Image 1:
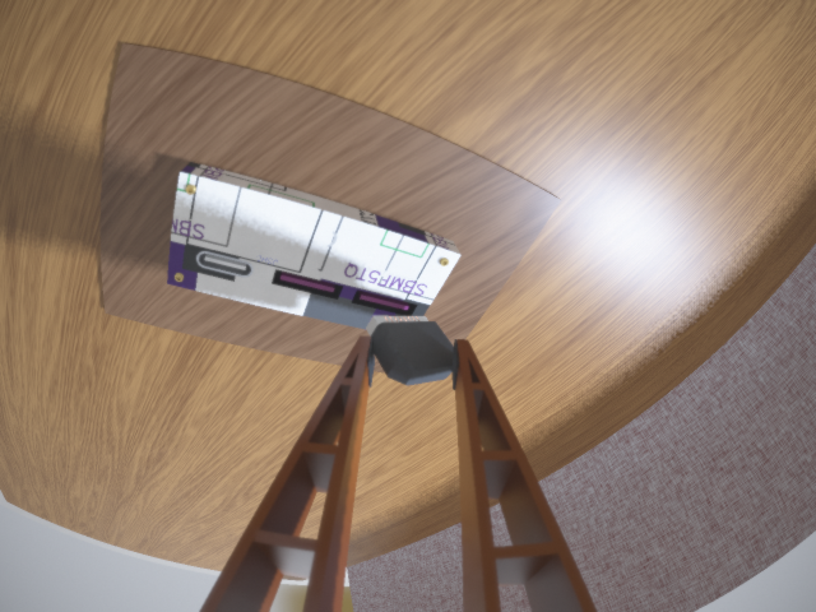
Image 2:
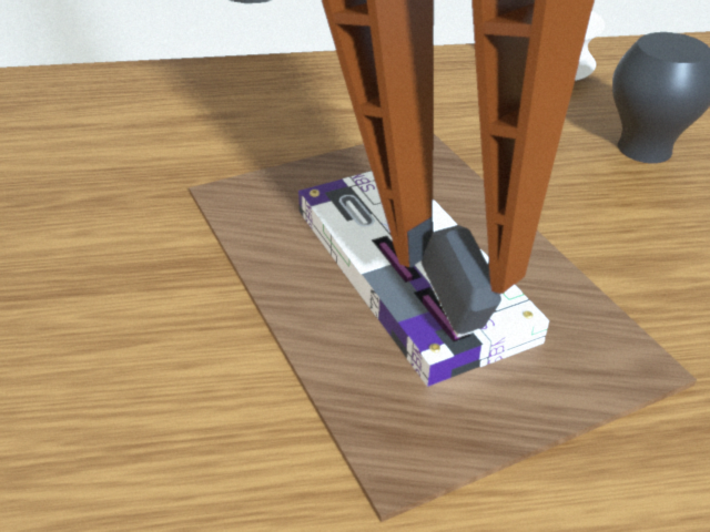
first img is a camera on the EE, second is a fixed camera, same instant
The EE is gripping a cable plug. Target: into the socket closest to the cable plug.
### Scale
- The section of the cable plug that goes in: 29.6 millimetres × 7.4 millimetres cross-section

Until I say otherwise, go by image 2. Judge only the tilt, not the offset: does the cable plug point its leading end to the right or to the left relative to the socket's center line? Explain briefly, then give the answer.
Leading end at (448, 300)
30 mm back along its center line: (471, 258)
If it were straight, that would be at (456, 236)
The difference has a component of 17.0 px to the right
At about 2.97 px/mm, that's 17.0 / 2.97 = 5.7 mm
Its tail end leans asin(5.7 / 30) = 11° that way, so its leading end points to the left
=> Left
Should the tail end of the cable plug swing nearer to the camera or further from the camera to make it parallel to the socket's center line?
Further
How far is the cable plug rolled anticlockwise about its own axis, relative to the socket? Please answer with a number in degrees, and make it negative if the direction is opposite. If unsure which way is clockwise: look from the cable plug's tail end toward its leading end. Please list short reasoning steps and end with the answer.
Across its leading end, its midline runs from (431, 267) to (465, 334)
Matched to the socket, that would run from (430, 267) to (467, 334)
So it's rolled about 3° clockwise
=> -3
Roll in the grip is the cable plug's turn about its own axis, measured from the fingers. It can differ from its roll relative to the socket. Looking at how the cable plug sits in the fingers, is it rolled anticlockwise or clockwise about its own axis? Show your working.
Across its leading end, its midline runs from (431, 267) to (465, 334)
Square in the fingers, that would run from (415, 277) to (481, 323)
So it's rolled about 31° clockwise
=> Clockwise
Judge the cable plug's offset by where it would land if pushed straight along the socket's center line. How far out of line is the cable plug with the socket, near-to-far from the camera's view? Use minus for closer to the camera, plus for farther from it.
-3.4 mm
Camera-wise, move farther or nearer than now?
Farther
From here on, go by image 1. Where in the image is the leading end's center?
(396, 321)
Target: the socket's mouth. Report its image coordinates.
(385, 303)
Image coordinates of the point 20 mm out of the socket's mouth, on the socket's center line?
(392, 334)
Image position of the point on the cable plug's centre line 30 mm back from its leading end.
(431, 375)
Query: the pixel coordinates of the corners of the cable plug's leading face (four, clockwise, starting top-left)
(372, 315), (425, 315), (417, 326), (365, 328)
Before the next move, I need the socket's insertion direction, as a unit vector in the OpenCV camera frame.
[-0.19, -0.64, 0.75]
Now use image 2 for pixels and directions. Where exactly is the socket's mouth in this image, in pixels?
(441, 313)
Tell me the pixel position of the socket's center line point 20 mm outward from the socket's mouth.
(446, 273)
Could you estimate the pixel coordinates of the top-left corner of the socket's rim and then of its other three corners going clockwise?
(413, 292), (430, 286), (471, 335), (453, 342)
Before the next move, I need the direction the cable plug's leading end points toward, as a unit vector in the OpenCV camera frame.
[-0.16, 0.51, 0.85]
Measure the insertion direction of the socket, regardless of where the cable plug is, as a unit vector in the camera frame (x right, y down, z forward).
[-0.02, 0.76, 0.65]
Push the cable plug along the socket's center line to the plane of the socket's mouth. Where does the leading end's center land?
(445, 320)
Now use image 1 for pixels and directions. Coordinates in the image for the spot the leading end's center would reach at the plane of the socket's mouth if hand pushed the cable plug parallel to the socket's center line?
(392, 306)
